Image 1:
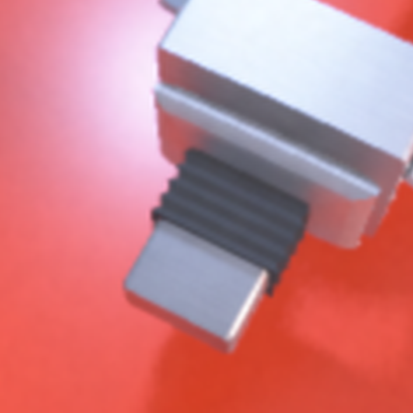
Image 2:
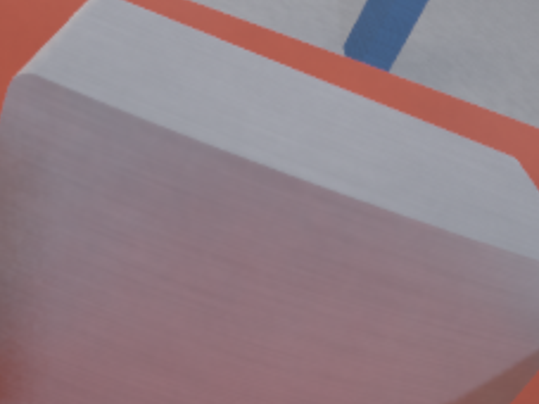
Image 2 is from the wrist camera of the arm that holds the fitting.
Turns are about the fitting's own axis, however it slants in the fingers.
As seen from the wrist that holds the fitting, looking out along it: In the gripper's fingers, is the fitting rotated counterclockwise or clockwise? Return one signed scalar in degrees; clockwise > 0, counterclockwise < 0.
23
